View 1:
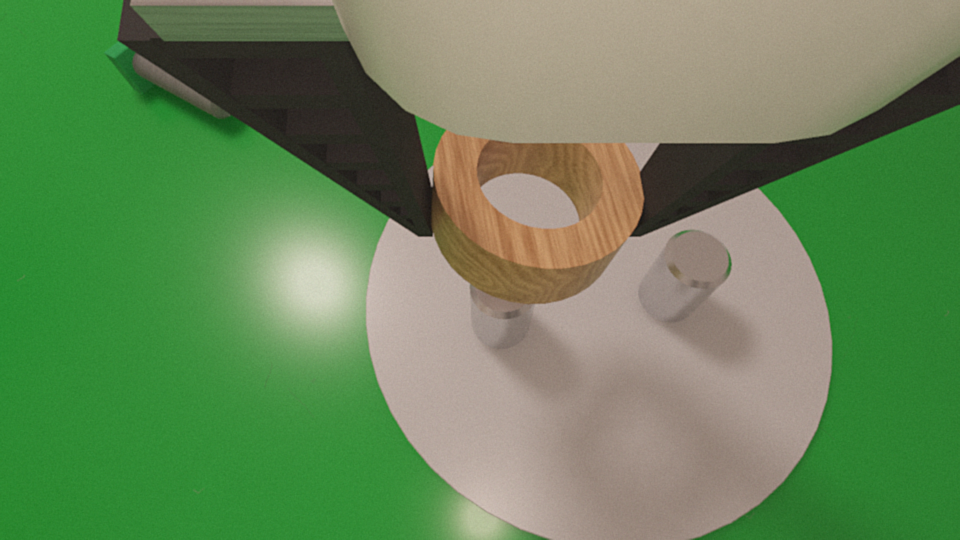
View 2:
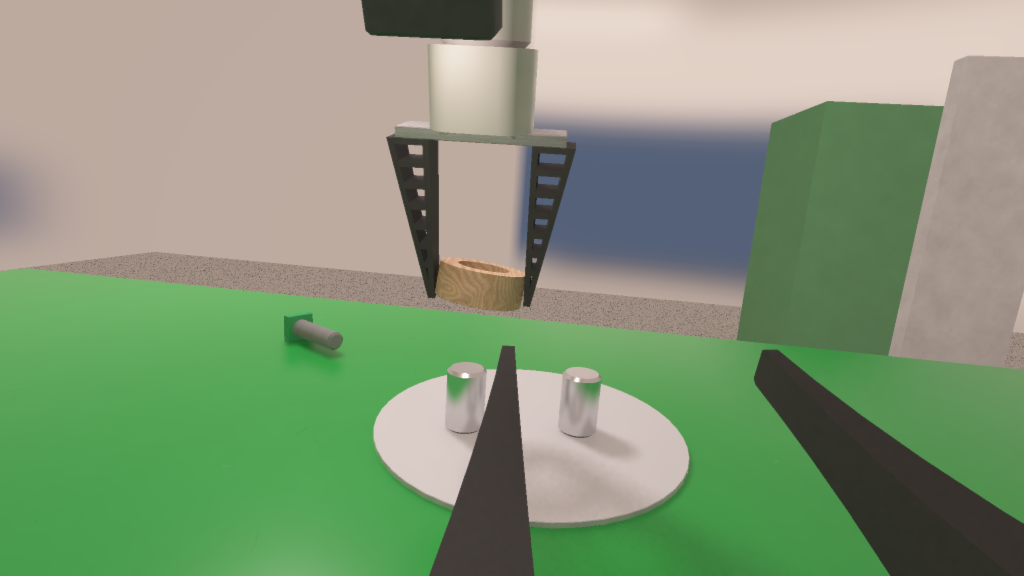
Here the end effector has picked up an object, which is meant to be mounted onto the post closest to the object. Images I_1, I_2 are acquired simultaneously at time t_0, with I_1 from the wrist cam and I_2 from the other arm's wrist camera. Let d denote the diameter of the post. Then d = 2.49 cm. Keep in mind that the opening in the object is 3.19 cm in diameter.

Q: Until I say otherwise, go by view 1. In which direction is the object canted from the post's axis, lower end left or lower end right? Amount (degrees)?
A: Left, 7°
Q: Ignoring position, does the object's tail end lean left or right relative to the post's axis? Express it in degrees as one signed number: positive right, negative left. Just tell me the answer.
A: 7
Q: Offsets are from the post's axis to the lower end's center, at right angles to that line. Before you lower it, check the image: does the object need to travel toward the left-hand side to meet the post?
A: Yes
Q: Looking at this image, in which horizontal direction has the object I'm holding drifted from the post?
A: To the right.
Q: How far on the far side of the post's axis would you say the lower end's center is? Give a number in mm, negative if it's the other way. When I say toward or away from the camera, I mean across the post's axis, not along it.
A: 1.2
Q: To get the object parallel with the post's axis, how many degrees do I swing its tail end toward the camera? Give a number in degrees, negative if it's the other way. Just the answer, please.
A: 3
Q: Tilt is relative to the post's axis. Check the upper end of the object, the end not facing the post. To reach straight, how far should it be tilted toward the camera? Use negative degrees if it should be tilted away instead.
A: 3°
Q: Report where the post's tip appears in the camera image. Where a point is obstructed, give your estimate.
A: (504, 284)
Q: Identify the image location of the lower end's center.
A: (524, 218)
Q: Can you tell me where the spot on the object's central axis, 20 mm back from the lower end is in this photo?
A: (540, 174)
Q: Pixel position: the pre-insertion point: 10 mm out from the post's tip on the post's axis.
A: (505, 272)
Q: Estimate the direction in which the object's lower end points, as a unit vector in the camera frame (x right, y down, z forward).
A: [-0.12, 0.46, 0.88]
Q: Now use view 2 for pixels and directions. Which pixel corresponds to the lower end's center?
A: (478, 299)
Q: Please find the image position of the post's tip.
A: (467, 367)
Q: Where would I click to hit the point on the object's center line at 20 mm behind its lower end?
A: (483, 267)
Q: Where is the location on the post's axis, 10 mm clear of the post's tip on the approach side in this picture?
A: (468, 352)
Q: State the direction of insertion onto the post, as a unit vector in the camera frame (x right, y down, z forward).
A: [-0.07, 0.98, 0.19]
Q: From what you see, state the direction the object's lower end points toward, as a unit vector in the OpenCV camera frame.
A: [-0.19, 0.97, 0.16]
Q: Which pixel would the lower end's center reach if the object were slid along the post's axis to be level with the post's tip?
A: (474, 368)
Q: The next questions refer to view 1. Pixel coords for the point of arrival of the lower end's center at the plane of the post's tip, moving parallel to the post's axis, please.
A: (515, 283)
